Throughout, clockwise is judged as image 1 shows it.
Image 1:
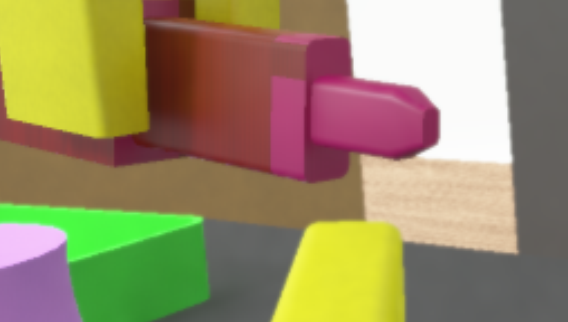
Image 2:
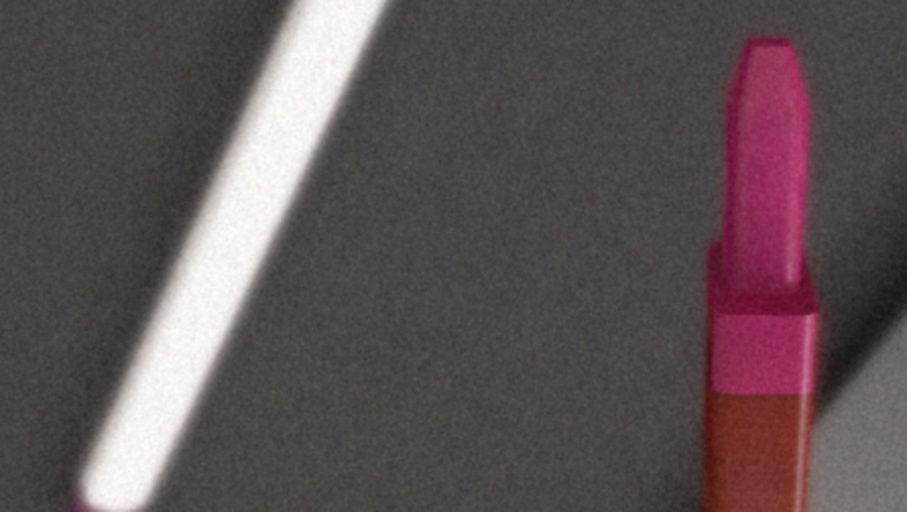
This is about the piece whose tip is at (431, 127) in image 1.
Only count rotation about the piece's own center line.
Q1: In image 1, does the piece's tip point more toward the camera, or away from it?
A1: toward

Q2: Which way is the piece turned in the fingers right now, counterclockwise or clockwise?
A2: clockwise
